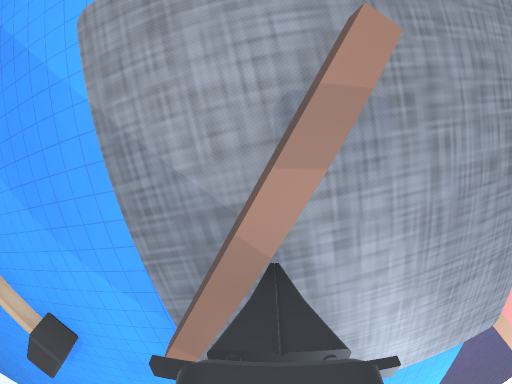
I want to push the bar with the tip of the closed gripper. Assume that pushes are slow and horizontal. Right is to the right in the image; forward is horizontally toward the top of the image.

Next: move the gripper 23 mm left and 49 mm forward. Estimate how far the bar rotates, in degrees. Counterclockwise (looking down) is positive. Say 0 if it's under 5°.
0
